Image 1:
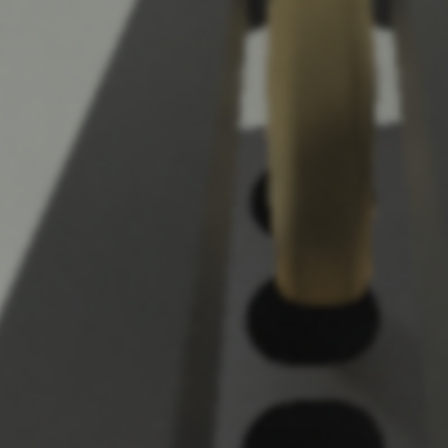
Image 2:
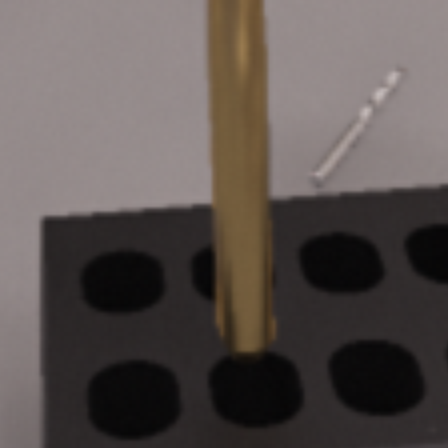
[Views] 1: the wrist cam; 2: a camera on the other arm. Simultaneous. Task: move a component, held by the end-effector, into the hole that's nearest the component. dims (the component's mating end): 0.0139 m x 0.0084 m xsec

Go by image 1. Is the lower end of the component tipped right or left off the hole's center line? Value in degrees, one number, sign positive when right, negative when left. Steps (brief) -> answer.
Lower end at [323, 288]
50 mm back along its center line: [321, 90]
If it were straight, that would be at [303, 91]
The difference has a component of 17.8 px right
At about 8.12 px/mm, that's 17.8 / 8.12 = 2.2 mm
Its top leans asin(2.2 / 50) = 3° that way, so its lower end points left
Answer: -3
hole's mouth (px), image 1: [312, 317]
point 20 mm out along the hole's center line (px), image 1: [304, 251]
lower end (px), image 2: [246, 348]
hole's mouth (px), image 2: [255, 387]
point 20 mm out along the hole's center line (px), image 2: [253, 288]
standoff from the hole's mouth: 6.7 mm
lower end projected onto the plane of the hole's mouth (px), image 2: [247, 380]
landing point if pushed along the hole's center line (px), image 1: [325, 309]

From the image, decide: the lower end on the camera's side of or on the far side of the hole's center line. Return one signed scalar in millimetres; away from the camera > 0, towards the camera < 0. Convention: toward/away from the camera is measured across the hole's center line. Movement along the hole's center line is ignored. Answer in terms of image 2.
1.9
